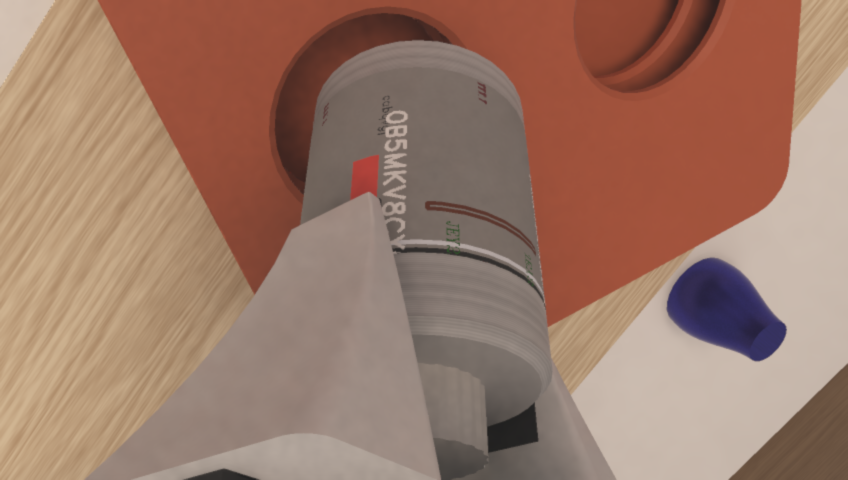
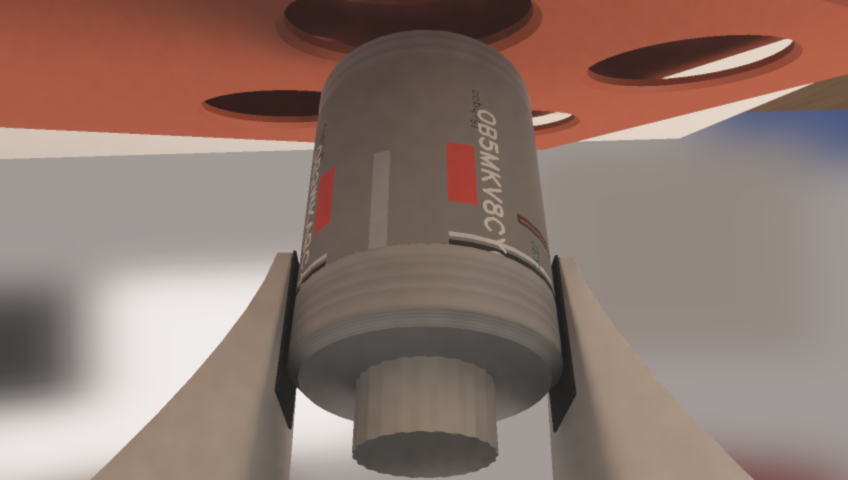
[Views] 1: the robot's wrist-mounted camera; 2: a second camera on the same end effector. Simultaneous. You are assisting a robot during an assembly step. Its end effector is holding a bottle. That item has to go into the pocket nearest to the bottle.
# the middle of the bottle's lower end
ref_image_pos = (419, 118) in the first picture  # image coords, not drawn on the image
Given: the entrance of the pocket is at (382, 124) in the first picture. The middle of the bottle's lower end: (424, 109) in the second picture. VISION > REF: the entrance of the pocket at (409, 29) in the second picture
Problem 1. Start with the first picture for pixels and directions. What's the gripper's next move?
Tilt the bottle's tail end 22° to the right and 24° toward the top of the picture, pivoting on its leading end. Move the bottle 3.0 mm to the left and 6.7 mm toward the bottom of the picture. Then slide it straight in.
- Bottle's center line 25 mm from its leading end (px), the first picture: (418, 204)
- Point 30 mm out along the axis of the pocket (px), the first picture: (432, 170)
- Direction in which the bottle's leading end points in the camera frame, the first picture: [0.00, -0.82, 0.58]
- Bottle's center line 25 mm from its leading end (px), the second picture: (424, 196)
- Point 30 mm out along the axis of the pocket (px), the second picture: (414, 168)
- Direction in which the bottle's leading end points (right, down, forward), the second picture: [0.00, -0.82, 0.58]
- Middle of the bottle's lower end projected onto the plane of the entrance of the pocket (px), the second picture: (422, 39)
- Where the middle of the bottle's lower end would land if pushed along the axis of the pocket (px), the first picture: (392, 97)

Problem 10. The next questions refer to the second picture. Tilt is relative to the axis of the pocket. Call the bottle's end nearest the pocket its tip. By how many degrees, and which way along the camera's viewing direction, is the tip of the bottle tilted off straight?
34° away from the camera
